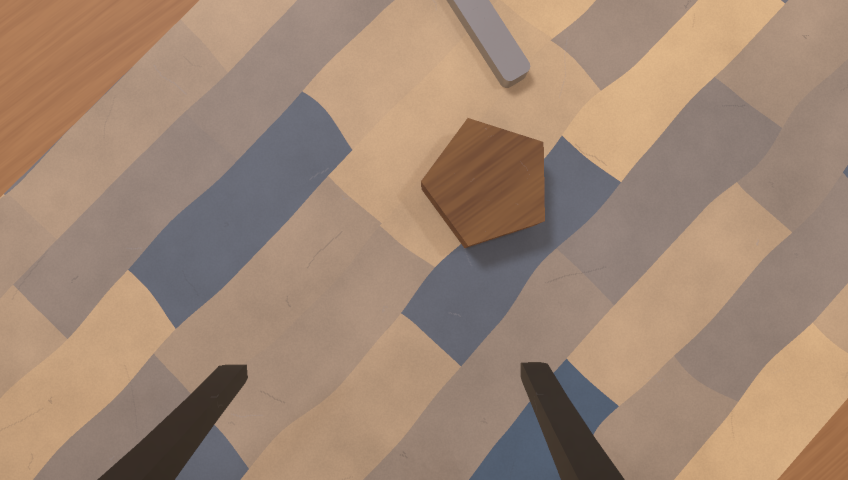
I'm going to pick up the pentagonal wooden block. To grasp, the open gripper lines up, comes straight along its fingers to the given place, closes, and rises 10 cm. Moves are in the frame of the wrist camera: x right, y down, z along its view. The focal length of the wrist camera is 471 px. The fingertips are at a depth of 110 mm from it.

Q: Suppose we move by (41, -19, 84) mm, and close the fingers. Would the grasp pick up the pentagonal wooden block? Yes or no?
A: No

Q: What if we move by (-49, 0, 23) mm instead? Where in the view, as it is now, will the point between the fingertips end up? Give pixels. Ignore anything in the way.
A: (219, 347)

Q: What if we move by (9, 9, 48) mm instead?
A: (422, 355)
